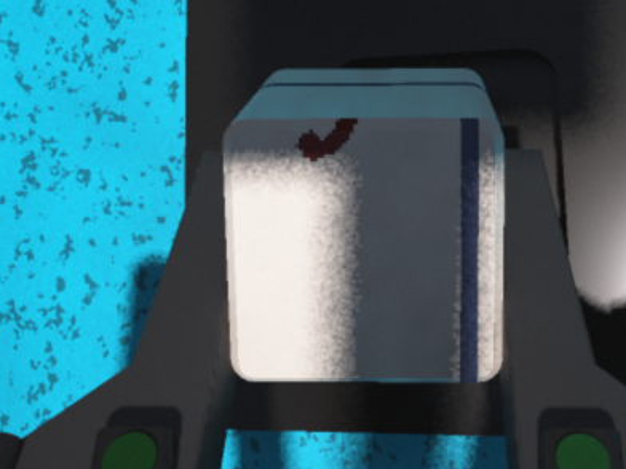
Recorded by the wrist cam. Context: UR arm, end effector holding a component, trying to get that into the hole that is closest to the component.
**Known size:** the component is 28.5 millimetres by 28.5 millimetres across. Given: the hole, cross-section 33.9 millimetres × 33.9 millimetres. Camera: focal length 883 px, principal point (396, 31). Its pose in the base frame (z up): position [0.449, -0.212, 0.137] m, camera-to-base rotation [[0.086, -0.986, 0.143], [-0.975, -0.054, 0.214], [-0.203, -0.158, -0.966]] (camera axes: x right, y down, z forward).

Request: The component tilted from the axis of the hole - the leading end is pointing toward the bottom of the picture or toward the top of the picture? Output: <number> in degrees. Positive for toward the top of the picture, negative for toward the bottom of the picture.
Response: 18
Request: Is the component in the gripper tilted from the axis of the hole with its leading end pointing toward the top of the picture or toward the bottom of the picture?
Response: up
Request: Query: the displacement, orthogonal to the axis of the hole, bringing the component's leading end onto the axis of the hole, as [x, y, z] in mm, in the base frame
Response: [1.0, -7.5, 0.0]
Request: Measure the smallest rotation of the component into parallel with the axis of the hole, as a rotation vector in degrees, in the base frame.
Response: [-12, 17, 0]
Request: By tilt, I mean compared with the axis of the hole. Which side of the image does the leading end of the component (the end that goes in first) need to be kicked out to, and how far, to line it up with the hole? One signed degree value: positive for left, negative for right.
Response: -10°
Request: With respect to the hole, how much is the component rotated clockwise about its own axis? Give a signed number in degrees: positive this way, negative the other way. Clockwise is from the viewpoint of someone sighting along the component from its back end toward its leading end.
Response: 3
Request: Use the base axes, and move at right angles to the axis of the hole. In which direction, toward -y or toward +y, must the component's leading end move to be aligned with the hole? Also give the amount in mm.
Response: 8 mm -y
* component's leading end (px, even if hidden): (375, 172)
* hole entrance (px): (443, 170)
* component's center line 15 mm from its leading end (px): (370, 210)
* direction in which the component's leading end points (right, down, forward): [0.02, -0.14, 0.99]
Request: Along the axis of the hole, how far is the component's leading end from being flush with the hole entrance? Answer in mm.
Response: Hard to tell when looking along the axis: about 8 to 22 mm. A side view would settle it.
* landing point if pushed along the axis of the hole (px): (391, 172)
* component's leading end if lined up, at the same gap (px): (431, 169)
